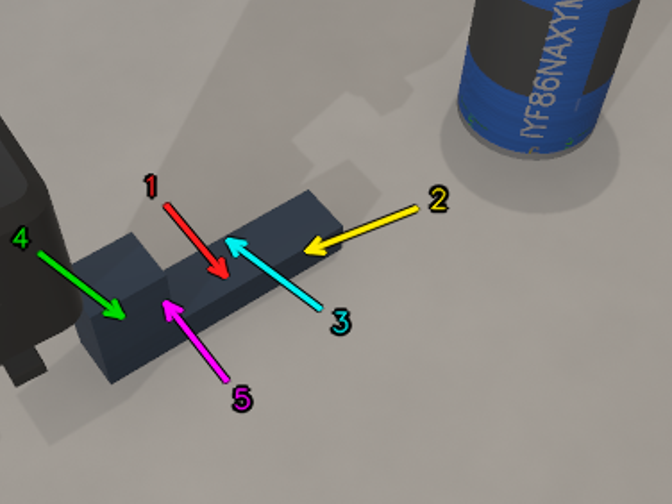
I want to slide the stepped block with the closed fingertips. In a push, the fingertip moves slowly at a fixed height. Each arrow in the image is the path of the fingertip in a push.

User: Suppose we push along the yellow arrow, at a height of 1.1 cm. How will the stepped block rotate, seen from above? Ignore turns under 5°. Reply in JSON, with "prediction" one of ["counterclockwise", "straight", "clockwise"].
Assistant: {"prediction": "straight"}
